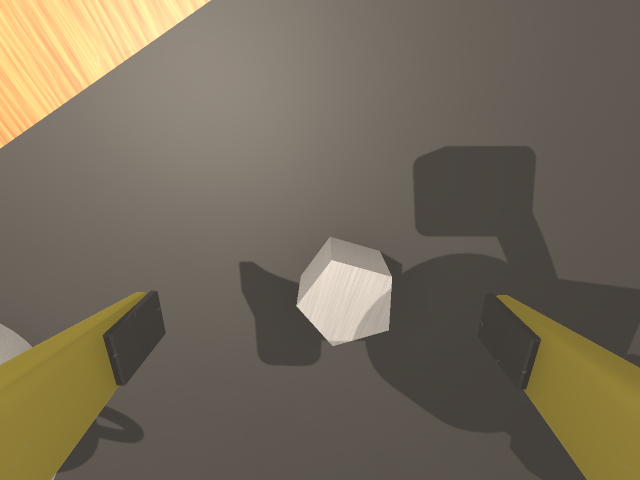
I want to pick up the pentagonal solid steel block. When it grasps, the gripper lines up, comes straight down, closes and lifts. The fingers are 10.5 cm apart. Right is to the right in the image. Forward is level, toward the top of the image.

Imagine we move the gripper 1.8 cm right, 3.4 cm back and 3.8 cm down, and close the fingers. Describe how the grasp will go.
It slips out as the fingers close.

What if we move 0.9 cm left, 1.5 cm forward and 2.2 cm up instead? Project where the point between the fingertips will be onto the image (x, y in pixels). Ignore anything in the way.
(283, 310)
